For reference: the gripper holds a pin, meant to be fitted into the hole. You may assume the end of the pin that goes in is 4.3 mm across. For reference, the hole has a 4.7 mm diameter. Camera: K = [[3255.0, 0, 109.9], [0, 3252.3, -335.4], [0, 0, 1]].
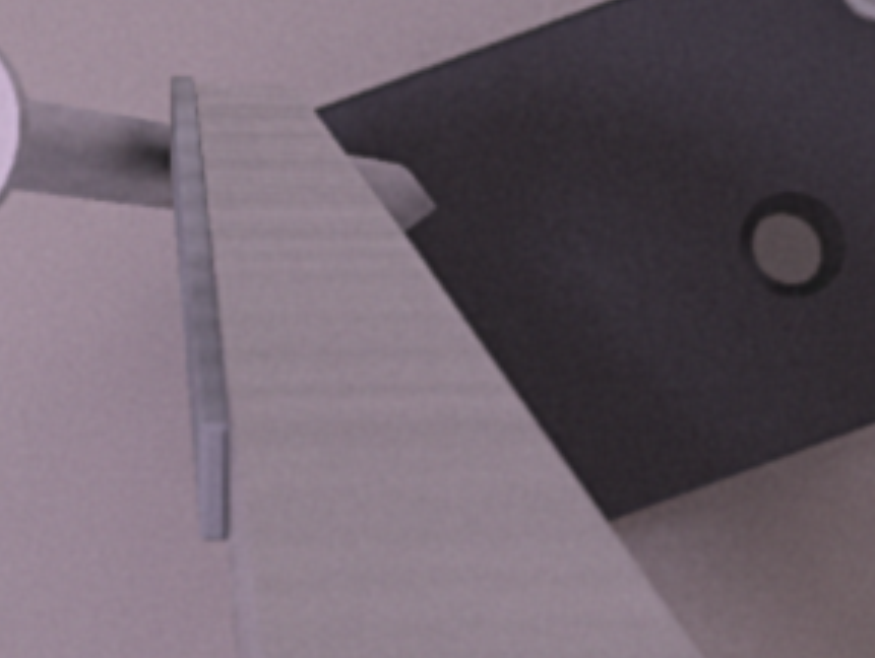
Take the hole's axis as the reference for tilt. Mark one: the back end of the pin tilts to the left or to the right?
left
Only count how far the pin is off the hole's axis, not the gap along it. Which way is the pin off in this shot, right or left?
It's off to the left.
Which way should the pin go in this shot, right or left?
It should go right.
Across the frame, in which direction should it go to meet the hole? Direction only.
right
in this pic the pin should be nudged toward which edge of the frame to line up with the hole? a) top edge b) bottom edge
b
